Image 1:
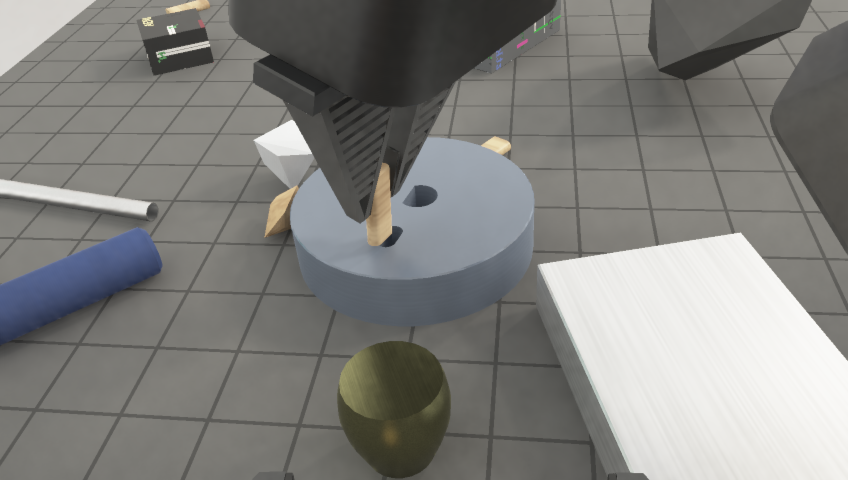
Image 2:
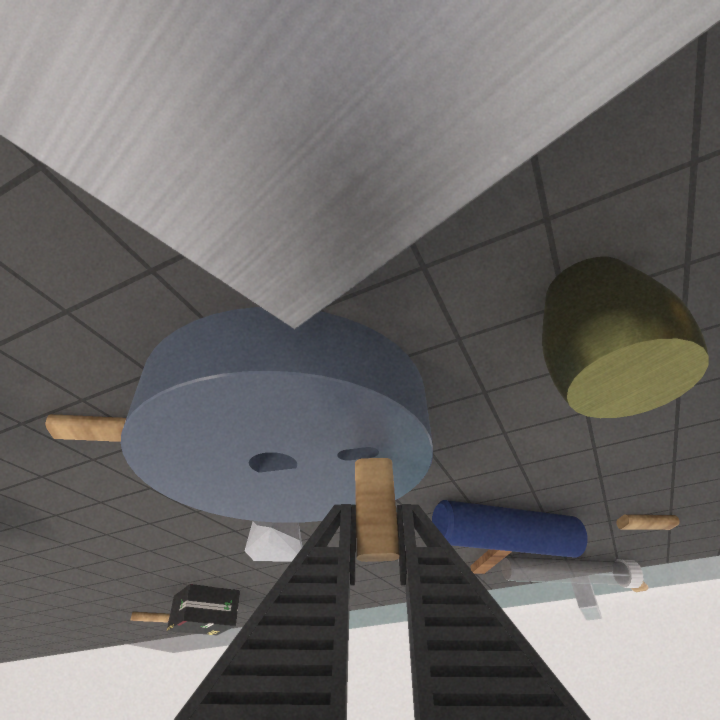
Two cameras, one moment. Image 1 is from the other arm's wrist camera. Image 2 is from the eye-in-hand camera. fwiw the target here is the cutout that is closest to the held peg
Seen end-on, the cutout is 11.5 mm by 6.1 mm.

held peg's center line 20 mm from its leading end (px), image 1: (377, 185)
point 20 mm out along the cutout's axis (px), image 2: (360, 526)
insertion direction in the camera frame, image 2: [-0.03, -0.76, 0.64]
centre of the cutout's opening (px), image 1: (390, 236)
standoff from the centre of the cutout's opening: 2.4 mm

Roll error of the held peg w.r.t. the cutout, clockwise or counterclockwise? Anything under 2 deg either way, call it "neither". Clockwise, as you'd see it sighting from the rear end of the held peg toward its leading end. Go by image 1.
clockwise
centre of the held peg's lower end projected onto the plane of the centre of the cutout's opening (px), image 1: (380, 242)
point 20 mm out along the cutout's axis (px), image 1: (384, 185)
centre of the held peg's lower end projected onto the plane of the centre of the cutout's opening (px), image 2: (373, 455)

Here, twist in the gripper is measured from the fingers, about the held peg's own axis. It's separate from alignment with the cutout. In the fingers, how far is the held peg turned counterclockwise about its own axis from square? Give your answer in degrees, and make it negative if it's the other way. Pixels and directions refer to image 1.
+1.0

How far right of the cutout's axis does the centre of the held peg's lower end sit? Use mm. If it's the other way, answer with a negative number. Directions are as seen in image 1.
-3.3

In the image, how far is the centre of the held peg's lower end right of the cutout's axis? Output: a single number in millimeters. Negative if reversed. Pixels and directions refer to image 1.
-3.3
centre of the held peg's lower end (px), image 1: (379, 236)

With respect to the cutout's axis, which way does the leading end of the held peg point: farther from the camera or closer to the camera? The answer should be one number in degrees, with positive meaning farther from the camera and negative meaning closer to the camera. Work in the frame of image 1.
+2.1

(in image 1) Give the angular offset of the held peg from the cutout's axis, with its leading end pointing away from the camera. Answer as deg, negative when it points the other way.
+2.1
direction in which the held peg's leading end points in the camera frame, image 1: [0.01, 0.77, 0.64]
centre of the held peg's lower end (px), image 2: (373, 462)

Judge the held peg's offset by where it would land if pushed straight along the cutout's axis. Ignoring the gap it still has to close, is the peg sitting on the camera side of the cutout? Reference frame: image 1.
Yes

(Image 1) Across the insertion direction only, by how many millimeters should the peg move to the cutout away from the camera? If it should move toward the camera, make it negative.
+2.6 mm
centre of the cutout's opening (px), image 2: (358, 453)
